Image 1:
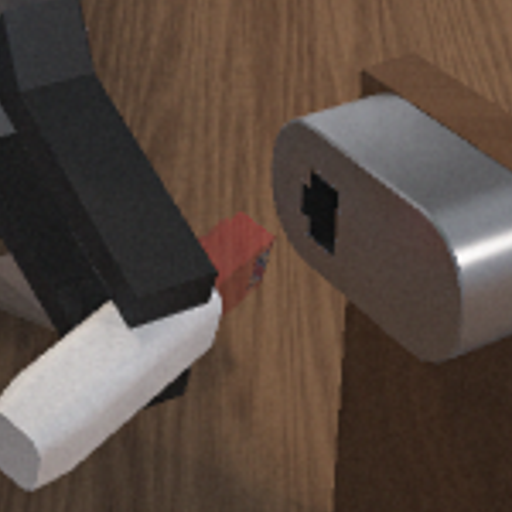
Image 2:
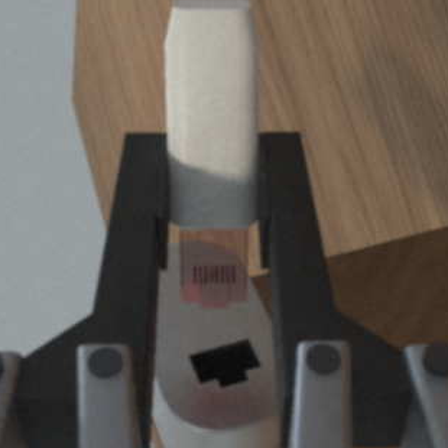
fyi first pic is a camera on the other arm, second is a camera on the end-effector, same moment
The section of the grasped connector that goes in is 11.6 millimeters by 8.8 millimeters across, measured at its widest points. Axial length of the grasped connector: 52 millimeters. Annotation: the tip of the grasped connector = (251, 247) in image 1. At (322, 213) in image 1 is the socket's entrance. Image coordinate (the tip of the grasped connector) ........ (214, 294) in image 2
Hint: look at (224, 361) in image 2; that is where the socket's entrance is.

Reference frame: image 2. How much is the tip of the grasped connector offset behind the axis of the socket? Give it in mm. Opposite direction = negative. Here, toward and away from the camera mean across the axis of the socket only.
3
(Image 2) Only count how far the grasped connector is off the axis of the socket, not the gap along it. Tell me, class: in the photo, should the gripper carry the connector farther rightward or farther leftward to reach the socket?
It should carry it farther rightward.
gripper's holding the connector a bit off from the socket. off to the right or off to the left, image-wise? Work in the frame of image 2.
to the left
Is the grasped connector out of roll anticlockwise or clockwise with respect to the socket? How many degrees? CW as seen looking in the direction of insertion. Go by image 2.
clockwise, 18°
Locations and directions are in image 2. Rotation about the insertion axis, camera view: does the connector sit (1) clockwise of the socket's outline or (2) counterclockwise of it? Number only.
1
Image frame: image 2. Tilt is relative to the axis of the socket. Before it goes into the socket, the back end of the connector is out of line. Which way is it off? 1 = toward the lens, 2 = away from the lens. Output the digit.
2
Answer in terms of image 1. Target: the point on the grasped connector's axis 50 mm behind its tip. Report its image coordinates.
(21, 442)
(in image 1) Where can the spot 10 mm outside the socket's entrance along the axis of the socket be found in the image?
(269, 231)
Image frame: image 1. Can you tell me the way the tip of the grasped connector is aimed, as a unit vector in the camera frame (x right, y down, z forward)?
[0.66, -0.48, 0.58]
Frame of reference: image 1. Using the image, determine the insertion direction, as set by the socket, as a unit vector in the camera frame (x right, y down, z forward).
[0.87, -0.26, 0.41]
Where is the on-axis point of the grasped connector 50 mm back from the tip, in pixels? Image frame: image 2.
(211, 15)
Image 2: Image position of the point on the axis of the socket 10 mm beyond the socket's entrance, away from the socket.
(224, 326)
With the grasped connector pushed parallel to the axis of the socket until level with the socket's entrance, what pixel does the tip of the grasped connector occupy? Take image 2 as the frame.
(215, 349)
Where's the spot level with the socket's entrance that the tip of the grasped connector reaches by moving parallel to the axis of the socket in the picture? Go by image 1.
(335, 219)
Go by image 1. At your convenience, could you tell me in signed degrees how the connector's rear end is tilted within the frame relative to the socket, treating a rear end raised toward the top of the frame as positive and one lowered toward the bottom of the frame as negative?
-17°
